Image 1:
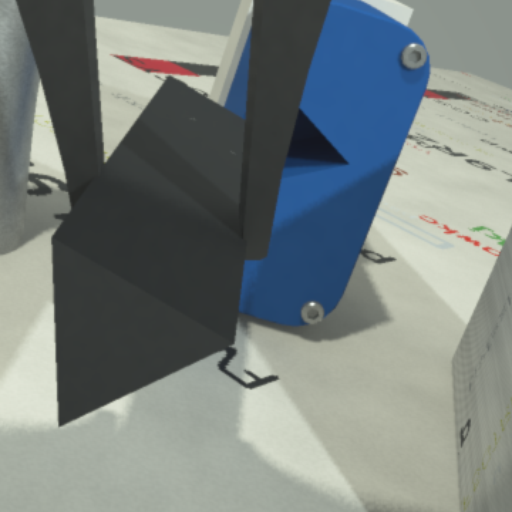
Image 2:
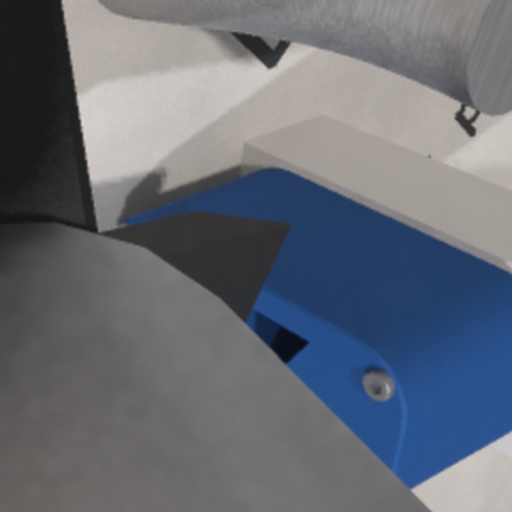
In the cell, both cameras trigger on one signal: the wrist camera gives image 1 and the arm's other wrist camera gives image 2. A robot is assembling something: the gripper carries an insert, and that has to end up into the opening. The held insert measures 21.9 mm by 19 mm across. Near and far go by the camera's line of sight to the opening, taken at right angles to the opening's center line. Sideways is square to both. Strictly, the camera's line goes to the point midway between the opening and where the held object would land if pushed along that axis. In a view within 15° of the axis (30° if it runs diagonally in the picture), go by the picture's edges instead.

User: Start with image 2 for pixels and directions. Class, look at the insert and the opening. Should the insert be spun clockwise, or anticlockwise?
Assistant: clockwise
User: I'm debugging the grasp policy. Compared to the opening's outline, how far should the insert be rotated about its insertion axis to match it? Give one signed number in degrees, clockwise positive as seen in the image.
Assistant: 18°
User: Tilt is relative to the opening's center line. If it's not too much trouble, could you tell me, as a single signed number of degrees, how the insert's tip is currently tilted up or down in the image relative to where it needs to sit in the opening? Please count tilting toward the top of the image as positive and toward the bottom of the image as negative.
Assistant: -5°
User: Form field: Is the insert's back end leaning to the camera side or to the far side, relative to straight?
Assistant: The back end leans 4° to the camera side.
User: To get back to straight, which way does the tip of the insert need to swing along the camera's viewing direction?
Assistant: Toward the camera
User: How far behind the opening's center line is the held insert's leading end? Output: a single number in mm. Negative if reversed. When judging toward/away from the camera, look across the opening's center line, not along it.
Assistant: -13.9
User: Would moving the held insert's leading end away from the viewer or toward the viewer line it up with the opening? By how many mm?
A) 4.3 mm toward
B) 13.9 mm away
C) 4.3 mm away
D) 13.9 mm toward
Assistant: B
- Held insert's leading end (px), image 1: (199,127)
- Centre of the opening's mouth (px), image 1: (292,146)
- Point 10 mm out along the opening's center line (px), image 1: (298,158)
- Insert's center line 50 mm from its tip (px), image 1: (172,194)
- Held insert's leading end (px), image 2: (243,251)
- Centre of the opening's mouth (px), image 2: (255,342)
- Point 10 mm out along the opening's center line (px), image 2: (216,360)
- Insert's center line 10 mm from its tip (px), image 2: (202,262)
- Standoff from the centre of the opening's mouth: 5.5 mm
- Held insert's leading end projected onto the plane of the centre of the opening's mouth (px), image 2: (265,243)
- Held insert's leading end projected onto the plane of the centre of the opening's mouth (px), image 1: (198,121)
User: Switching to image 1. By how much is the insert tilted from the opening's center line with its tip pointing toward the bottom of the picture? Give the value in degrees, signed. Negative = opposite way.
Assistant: 1
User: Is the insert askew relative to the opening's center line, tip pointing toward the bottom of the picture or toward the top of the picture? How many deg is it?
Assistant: Down, 1 deg
